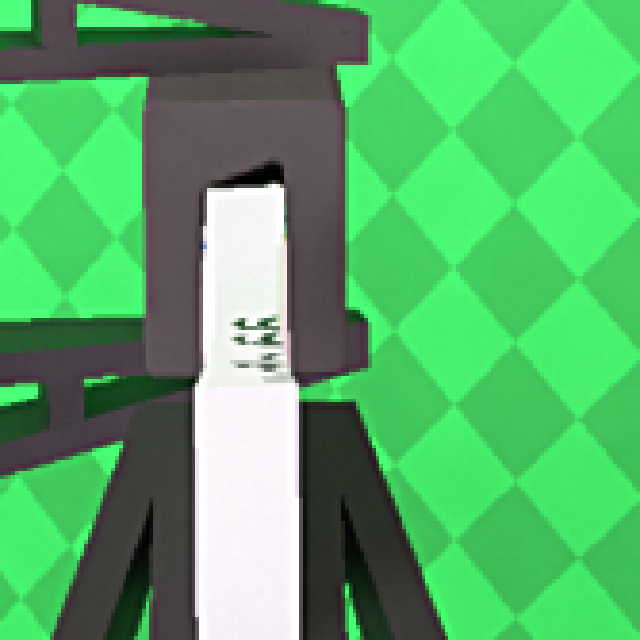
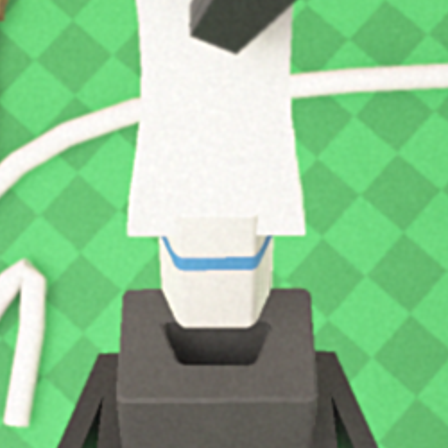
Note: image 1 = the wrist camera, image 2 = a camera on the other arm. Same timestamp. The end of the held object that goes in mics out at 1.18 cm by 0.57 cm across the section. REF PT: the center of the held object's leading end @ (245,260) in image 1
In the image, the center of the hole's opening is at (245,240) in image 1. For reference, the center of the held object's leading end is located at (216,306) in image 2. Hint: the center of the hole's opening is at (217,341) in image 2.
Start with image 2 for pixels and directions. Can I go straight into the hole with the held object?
Yes. It's lined up and straight, so slide it straight in.
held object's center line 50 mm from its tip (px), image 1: (247,475)
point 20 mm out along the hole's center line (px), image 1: (245,308)
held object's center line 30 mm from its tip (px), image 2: (215,100)
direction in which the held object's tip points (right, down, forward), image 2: [-0.02, 0.69, 0.72]
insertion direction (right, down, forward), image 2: [-0.02, 0.69, 0.72]
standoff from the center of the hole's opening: 6.2 mm
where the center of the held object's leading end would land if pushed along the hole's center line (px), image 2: (217,341)
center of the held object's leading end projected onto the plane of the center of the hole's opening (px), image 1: (245,240)
